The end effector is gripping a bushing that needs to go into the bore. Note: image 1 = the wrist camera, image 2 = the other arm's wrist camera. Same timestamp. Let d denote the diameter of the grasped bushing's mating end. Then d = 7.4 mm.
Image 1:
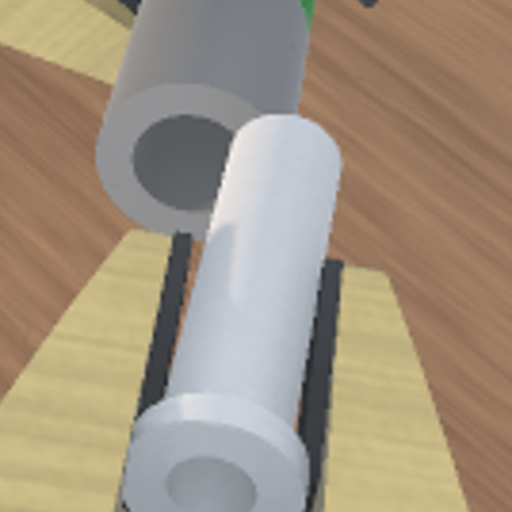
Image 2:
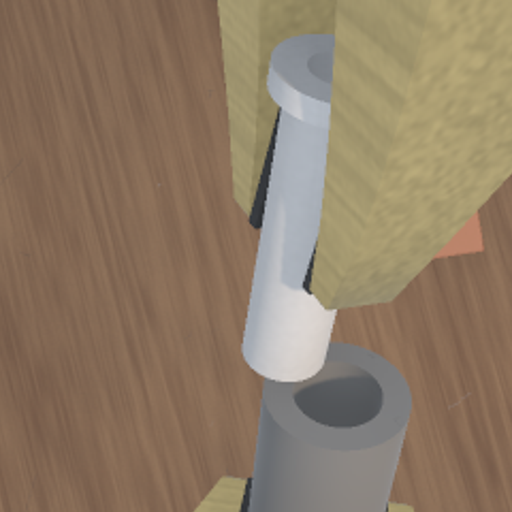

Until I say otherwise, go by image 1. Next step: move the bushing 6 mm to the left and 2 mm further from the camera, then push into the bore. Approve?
No. Tilt the bushing's rear end 2 degrees to the right, pivoting on its tip. Then make that move, and guide it straight in.
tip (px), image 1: (285, 159)
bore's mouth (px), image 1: (191, 164)
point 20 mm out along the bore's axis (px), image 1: (141, 372)
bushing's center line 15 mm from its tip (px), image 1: (250, 315)
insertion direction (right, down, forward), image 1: [0.09, -0.47, 0.88]
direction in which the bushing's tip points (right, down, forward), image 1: [0.13, -0.49, 0.86]
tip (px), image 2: (283, 351)
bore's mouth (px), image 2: (338, 393)
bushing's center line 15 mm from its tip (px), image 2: (310, 218)
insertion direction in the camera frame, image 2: [-0.16, 0.75, 0.64]
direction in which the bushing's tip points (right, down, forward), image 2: [-0.20, 0.74, 0.64]
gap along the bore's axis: 0 mm
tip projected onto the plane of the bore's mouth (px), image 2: (283, 354)
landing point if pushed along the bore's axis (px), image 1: (286, 156)
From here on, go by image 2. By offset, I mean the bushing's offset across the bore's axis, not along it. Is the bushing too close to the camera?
No.
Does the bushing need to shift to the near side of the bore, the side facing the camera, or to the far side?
near
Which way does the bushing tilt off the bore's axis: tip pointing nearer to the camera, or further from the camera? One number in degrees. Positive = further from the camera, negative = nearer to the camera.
1
